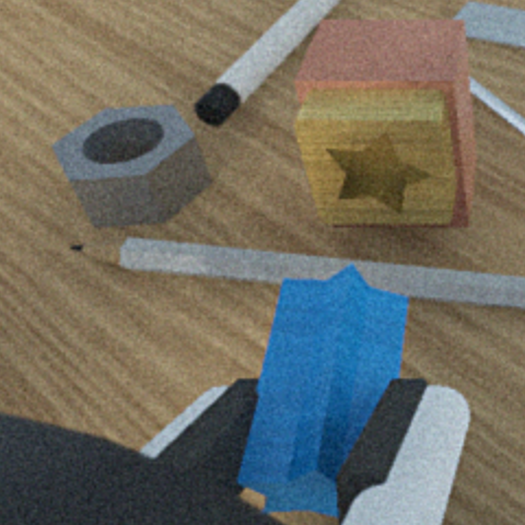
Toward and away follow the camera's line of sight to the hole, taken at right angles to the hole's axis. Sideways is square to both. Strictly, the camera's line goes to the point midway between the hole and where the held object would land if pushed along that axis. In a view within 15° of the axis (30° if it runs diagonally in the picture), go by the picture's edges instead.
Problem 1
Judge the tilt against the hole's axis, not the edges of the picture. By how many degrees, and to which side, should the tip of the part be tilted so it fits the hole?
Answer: 4° to the right
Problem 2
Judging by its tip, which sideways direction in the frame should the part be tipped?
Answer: Right
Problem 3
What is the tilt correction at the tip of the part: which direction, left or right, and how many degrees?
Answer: Right, 4°
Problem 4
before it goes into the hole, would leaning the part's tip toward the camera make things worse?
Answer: yes
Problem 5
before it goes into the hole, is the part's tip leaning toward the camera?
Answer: yes
